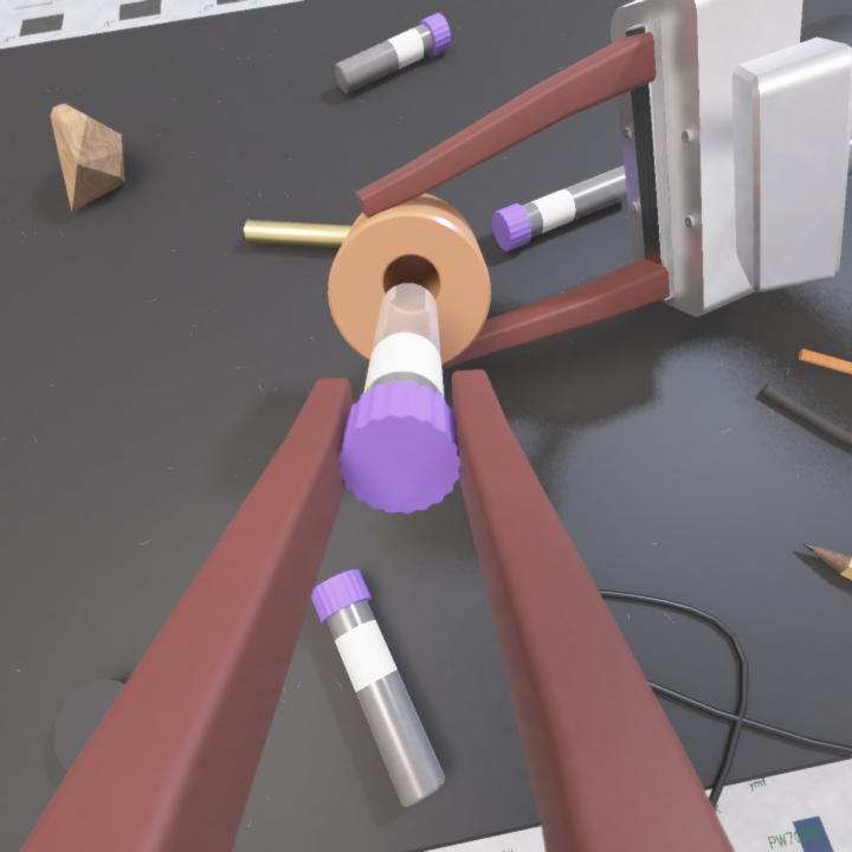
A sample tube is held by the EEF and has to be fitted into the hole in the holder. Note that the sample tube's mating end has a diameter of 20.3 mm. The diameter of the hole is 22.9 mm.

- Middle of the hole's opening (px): (411, 285)
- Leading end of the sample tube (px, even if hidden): (408, 310)
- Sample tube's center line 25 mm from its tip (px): (407, 336)
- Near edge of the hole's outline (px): (413, 255)
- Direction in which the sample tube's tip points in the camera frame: [0.00, -0.53, 0.85]
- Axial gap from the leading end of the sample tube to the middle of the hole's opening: 22.7 mm
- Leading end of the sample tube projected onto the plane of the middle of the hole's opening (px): (409, 290)
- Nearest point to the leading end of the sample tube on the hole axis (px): (410, 304)
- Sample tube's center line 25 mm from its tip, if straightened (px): (407, 336)
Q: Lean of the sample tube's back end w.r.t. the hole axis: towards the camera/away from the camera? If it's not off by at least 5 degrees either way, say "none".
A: none
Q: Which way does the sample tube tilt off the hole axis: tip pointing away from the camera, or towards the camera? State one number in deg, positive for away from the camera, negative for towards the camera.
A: 0
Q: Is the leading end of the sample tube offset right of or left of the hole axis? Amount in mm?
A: 0.5 mm left
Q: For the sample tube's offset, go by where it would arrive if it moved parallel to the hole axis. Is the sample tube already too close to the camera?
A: No
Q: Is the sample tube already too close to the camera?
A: No
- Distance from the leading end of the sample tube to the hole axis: 2.3 mm
